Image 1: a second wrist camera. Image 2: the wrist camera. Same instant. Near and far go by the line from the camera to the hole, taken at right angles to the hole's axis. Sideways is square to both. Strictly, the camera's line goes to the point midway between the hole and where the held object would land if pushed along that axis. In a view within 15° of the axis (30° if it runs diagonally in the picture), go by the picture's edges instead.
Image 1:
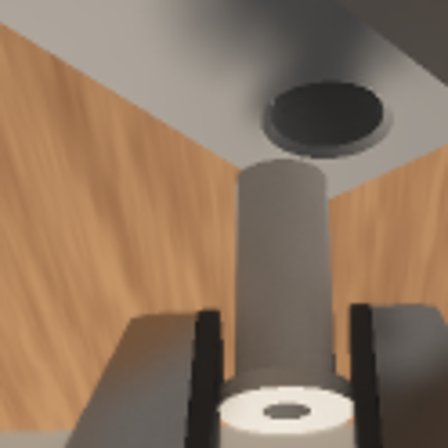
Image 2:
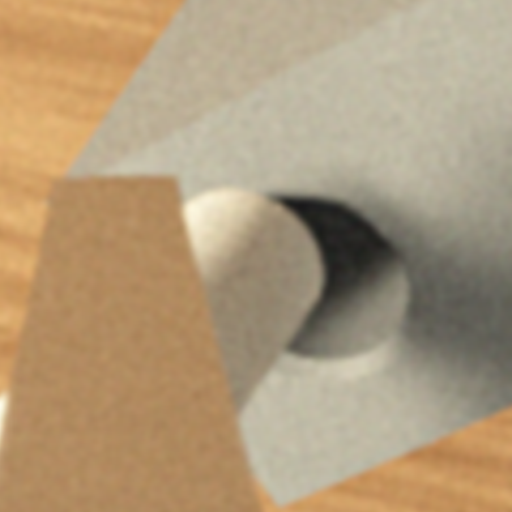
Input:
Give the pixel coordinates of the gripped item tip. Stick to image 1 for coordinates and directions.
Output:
(281, 182)
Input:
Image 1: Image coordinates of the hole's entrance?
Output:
(327, 121)
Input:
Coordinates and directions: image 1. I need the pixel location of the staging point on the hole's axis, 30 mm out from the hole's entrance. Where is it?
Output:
(339, 372)
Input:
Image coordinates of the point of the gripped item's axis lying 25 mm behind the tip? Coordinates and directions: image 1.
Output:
(286, 403)
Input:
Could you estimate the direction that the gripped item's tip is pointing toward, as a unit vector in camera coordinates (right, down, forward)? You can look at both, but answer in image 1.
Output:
[-0.02, -0.81, 0.58]
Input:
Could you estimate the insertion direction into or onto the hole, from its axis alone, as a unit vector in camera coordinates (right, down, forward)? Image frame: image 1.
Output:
[-0.02, -0.77, 0.64]
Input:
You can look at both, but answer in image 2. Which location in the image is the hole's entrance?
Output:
(308, 287)
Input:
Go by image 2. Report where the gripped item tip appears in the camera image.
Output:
(246, 260)
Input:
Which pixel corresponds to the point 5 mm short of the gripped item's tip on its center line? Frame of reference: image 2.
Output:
(217, 300)
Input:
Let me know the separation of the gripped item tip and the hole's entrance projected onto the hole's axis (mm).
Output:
6 mm
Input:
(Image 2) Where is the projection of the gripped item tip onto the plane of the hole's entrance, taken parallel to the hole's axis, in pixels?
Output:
(273, 211)
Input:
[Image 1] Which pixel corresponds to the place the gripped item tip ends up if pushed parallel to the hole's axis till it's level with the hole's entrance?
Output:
(280, 136)
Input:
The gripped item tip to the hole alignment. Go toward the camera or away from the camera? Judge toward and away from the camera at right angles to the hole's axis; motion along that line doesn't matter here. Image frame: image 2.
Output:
away
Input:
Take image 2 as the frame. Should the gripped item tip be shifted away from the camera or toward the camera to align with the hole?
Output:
away
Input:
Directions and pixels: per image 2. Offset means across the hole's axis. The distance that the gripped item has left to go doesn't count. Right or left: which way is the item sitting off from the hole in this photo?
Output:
left
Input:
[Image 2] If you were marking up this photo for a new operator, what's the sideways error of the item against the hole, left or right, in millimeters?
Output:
Left, 4 mm
